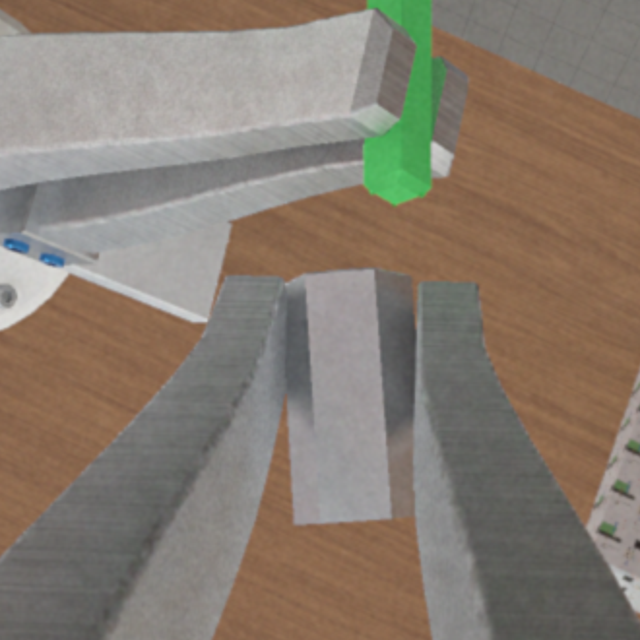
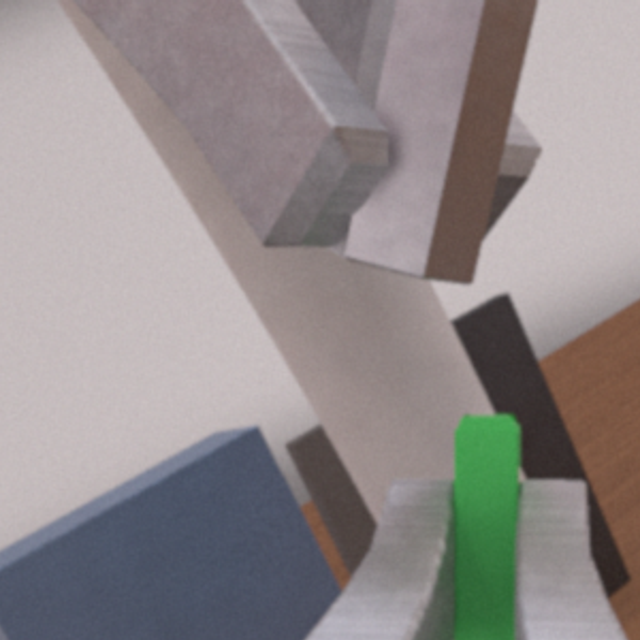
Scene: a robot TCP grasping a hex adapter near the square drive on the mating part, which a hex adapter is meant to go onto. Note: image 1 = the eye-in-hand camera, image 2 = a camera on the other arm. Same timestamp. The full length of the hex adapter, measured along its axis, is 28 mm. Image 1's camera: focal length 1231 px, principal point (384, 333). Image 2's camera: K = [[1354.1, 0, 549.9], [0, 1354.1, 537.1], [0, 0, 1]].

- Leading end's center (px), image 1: (345, 279)
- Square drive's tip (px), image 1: (397, 194)
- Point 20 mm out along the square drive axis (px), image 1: (395, 344)
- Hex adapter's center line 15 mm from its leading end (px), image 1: (354, 409)
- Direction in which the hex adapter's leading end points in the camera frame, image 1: [-0.07, -0.99, 0.14]
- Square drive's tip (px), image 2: (487, 416)
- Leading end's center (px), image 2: (397, 266)
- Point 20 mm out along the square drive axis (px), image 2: (488, 211)
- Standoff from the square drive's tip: 15 mm
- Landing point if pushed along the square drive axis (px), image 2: (398, 415)
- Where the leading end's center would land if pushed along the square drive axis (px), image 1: (348, 168)

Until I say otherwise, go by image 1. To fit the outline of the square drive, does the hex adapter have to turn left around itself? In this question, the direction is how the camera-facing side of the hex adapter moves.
Yes

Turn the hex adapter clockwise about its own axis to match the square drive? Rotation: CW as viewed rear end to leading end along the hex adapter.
No

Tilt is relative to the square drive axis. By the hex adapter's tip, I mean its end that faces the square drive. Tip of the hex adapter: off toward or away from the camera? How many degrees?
Toward, 13.5°

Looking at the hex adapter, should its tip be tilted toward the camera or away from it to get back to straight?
away

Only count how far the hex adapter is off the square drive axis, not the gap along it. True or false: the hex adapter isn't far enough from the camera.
True

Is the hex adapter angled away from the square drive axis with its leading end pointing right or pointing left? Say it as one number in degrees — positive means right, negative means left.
-5.0

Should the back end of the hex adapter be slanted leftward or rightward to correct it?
It should be slanted leftward.
